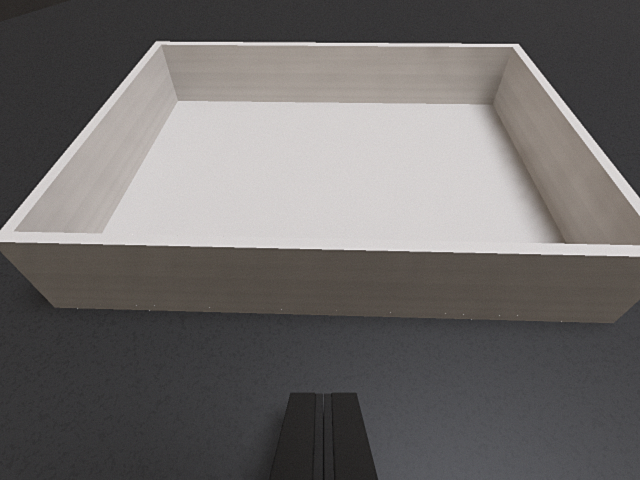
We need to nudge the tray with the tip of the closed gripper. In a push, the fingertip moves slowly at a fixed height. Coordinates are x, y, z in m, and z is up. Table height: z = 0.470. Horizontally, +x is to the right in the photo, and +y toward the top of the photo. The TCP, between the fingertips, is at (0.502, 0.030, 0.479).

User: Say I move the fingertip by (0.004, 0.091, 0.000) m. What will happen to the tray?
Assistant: It slides along with almost no turn.
